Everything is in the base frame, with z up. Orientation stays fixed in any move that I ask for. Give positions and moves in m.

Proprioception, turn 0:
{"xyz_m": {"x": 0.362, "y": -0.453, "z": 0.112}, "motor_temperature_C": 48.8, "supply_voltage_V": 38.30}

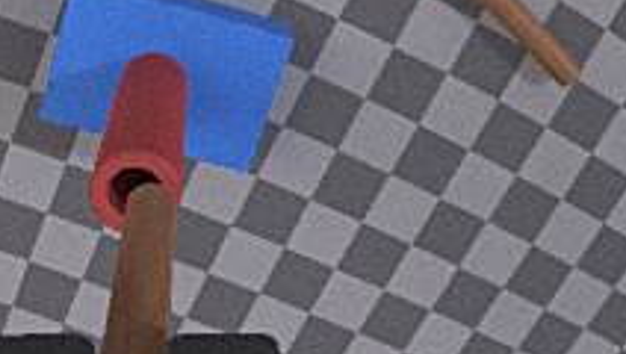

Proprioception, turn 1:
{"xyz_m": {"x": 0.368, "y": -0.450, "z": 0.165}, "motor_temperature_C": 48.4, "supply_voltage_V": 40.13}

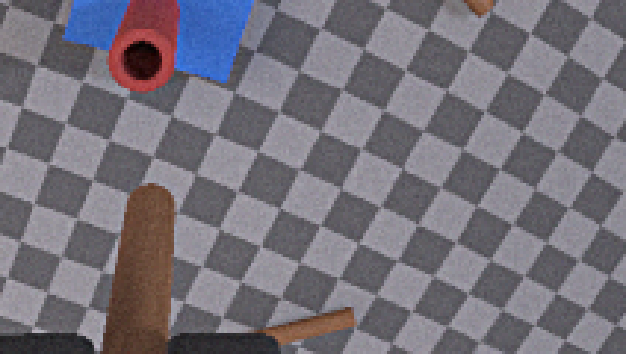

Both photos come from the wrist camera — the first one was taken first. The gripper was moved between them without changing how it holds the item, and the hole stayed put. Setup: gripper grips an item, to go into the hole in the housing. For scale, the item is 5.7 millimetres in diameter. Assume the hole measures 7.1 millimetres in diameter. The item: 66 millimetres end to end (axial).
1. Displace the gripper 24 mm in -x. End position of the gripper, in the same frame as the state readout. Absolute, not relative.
{"x": 0.344, "y": -0.450, "z": 0.165}
